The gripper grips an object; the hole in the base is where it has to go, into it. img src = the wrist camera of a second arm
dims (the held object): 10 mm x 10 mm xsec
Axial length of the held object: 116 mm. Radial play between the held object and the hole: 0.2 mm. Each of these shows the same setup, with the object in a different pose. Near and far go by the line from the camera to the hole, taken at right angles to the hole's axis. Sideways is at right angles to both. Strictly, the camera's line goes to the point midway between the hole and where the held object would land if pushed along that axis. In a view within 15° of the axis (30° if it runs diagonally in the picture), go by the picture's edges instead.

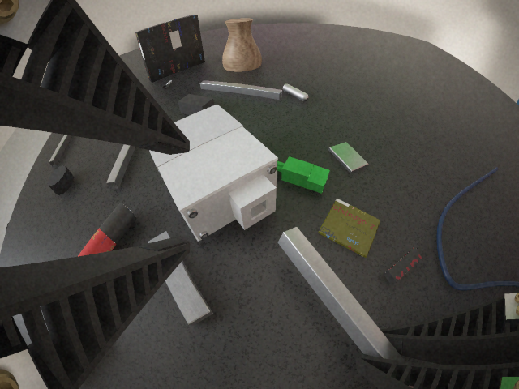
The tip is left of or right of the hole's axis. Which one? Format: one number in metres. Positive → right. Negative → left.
0.0027

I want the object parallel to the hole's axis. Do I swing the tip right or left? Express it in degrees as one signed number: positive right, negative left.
-3

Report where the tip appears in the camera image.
(287, 234)

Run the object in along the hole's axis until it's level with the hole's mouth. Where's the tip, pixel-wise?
(263, 207)

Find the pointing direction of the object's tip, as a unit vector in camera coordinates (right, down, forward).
[-0.53, -0.67, 0.51]

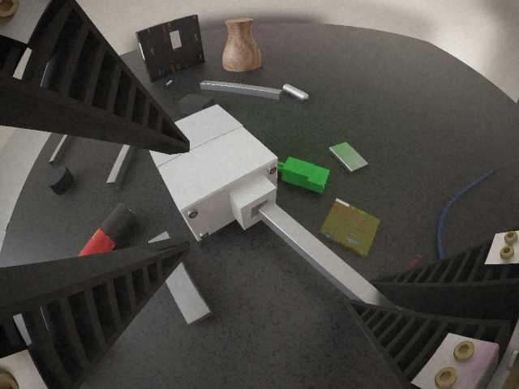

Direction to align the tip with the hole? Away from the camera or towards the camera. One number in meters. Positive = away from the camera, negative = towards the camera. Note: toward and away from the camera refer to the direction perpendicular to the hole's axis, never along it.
-0.0023

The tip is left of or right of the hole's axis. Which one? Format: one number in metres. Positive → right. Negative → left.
0.0028

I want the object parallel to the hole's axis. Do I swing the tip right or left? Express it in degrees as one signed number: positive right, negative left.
7

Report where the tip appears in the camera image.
(265, 209)

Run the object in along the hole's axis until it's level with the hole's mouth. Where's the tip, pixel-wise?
(264, 208)

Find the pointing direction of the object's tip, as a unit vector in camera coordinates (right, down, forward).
[-0.68, -0.58, 0.46]

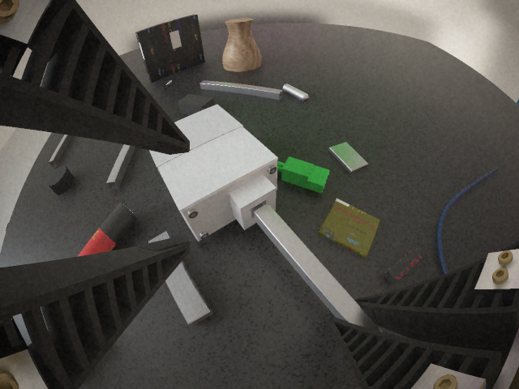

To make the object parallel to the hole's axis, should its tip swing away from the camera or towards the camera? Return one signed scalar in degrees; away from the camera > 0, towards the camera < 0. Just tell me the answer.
0

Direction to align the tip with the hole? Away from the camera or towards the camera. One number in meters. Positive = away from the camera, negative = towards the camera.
0.0000

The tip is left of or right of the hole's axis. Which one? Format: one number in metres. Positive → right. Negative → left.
0.0000

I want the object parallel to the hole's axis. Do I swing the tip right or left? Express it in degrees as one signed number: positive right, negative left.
0

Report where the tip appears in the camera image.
(261, 211)

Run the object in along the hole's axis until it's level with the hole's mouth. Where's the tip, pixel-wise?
(259, 209)

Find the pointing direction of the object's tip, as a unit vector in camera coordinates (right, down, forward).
[-0.58, -0.65, 0.50]

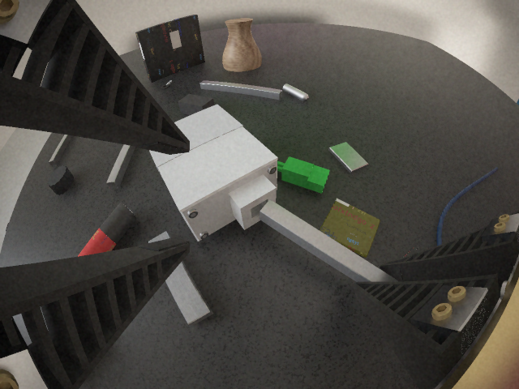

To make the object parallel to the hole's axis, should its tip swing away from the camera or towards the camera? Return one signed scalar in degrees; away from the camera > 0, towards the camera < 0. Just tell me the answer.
13

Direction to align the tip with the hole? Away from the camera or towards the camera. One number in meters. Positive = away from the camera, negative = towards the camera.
0.0010

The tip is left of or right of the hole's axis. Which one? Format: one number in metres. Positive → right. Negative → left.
0.0024

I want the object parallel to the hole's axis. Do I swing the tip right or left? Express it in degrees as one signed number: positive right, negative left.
16

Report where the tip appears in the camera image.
(264, 209)

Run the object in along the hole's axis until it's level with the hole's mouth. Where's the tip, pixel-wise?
(262, 206)

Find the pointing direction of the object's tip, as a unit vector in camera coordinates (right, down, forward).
[-0.81, -0.52, 0.27]

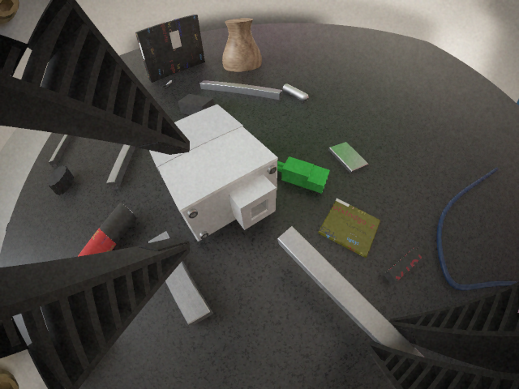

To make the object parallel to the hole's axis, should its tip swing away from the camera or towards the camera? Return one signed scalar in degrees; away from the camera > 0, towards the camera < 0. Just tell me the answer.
2

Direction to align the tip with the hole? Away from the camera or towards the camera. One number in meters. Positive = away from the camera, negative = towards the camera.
0.0045

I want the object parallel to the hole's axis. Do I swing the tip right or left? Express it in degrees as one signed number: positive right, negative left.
3

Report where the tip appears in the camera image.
(285, 235)

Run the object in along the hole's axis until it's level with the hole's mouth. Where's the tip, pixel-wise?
(259, 205)

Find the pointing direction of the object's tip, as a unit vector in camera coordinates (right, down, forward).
[-0.63, -0.62, 0.46]

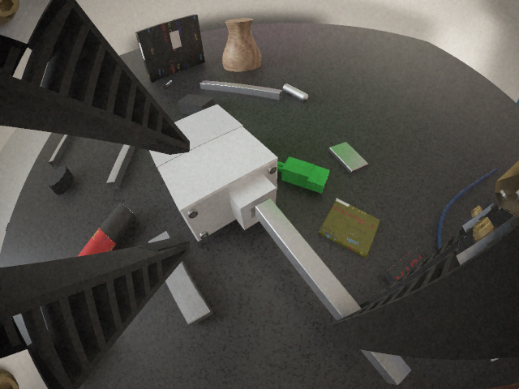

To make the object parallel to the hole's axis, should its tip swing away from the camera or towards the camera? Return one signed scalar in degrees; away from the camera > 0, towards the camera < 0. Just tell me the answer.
1

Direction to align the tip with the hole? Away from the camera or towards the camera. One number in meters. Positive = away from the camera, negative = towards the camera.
0.0060

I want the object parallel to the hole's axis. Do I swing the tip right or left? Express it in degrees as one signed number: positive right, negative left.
-2

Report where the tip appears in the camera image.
(262, 207)

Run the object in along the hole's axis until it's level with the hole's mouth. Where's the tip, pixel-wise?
(259, 203)

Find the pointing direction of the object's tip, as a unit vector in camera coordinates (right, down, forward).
[-0.55, -0.68, 0.49]

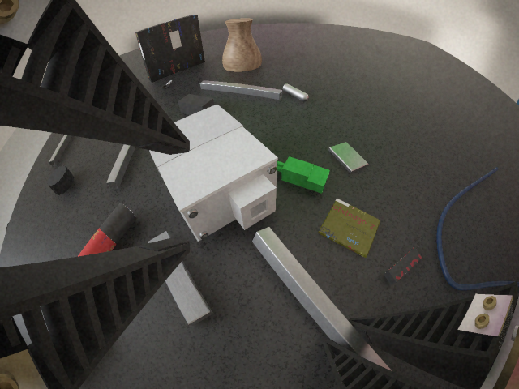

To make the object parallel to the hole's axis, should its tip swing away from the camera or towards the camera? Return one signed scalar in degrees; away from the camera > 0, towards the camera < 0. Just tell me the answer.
3

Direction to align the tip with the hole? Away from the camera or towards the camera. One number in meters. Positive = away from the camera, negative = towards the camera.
-0.0068

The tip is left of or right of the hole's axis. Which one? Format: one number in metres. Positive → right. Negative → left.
-0.0086

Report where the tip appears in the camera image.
(260, 234)

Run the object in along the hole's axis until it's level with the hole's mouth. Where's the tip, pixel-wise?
(251, 223)

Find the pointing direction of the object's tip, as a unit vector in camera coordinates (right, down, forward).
[-0.58, -0.67, 0.46]

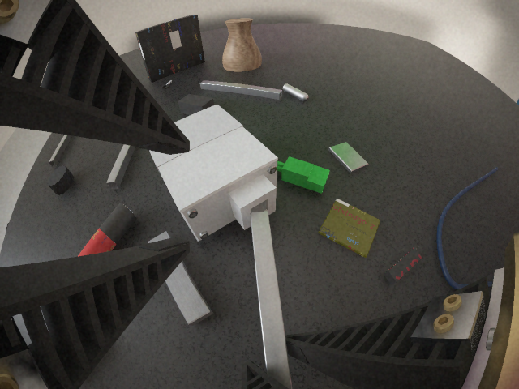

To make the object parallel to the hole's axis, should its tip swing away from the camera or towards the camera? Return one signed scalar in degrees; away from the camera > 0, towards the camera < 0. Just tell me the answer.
-11

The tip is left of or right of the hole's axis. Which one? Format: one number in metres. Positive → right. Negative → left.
-0.0026

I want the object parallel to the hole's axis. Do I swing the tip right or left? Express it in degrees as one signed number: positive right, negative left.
-27

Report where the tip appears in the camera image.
(259, 216)

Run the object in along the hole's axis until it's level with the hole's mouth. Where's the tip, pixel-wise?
(256, 212)

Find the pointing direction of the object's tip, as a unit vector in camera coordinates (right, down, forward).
[-0.10, -0.78, 0.62]
